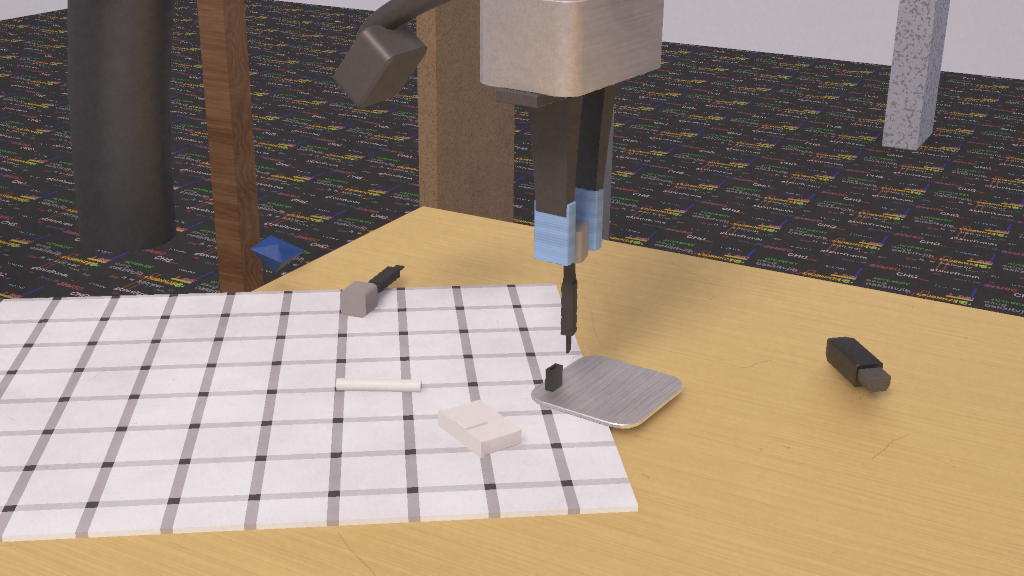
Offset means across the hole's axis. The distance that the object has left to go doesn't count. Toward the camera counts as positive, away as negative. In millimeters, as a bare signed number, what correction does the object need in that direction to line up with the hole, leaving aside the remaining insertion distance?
-2.4
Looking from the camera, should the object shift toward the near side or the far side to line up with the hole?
Far side
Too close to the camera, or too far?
Too close.
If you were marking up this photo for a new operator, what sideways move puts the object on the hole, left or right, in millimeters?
Left, 7.5 mm
